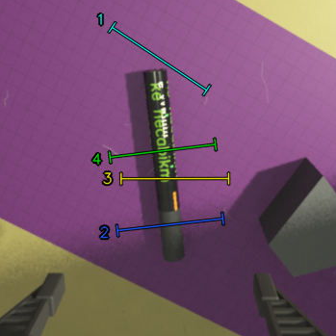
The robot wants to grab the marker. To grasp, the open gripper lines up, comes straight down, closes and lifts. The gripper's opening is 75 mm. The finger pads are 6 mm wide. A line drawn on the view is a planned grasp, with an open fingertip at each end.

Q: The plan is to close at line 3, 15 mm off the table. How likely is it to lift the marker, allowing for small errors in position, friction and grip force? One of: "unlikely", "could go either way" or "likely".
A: unlikely
